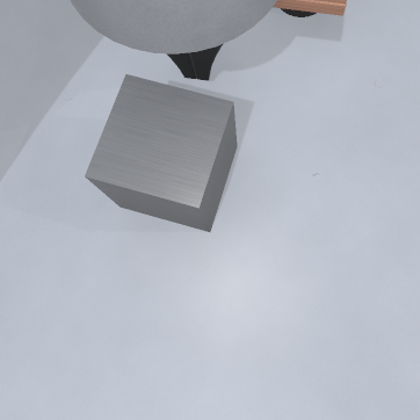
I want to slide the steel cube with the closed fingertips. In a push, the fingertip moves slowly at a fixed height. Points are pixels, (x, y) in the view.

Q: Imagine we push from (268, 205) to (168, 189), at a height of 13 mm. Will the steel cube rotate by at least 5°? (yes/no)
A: yes
